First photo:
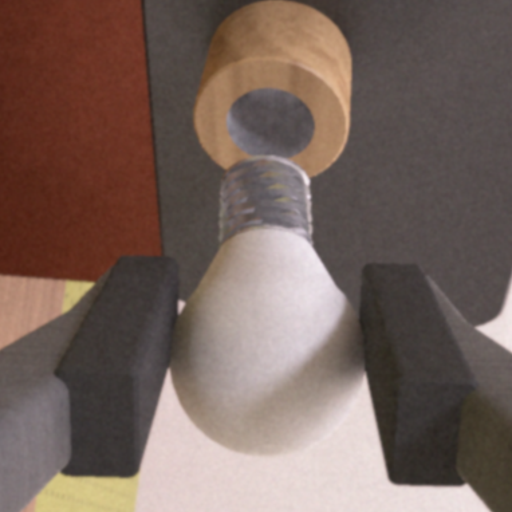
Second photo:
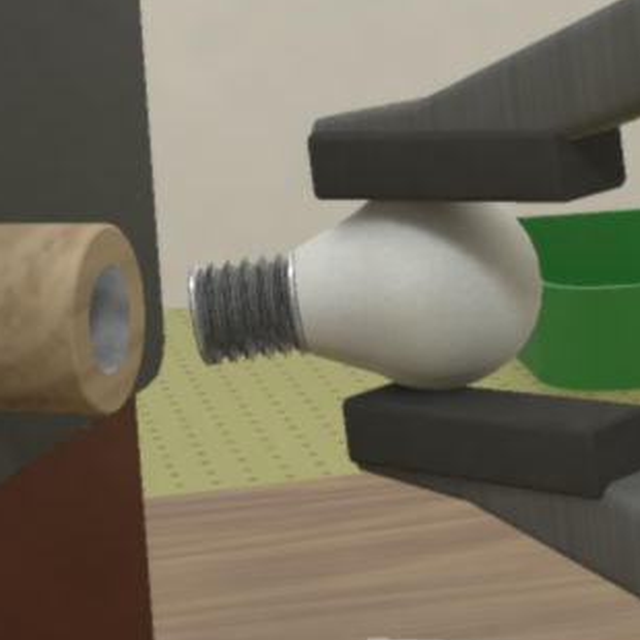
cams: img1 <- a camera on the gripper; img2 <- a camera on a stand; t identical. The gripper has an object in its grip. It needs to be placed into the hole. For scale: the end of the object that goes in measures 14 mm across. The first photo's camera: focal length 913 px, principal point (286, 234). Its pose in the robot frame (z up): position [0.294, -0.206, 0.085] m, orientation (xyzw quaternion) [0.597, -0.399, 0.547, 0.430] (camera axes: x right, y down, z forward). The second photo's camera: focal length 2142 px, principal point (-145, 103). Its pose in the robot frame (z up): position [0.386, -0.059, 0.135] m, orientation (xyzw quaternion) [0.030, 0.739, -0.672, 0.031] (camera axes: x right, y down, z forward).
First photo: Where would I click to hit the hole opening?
(270, 125)

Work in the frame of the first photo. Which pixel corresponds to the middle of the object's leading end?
(264, 181)

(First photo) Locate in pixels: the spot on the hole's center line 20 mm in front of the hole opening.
(258, 205)

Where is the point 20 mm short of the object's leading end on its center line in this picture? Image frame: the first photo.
(266, 291)

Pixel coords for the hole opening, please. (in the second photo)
(110, 319)

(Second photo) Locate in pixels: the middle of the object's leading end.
(198, 316)

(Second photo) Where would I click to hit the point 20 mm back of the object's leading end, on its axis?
(351, 295)

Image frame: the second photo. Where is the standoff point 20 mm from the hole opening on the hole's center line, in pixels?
(253, 322)

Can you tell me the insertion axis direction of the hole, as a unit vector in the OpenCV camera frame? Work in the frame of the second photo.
[-0.87, 0.03, 0.49]

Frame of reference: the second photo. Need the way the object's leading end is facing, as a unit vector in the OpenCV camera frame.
[-0.94, 0.16, 0.30]

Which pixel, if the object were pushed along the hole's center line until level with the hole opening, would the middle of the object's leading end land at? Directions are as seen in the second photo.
(116, 314)

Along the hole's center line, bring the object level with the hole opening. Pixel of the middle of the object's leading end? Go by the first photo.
(271, 135)

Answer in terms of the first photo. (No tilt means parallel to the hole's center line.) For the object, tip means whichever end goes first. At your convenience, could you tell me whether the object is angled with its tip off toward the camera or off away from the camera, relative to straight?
Toward

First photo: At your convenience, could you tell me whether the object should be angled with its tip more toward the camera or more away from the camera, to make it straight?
Away

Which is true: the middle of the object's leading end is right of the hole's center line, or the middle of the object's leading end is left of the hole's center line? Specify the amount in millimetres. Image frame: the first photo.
0.4 mm right

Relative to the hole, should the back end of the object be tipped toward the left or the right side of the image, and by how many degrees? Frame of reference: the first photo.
Toward the left side, 7 degrees

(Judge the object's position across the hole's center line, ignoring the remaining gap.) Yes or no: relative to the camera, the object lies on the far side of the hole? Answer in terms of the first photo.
Yes

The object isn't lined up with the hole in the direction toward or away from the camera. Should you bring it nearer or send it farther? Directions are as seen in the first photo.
Nearer

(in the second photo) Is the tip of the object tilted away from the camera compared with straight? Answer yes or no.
no

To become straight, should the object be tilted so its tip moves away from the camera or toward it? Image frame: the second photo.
It should be tilted so its tip moves away from the camera.
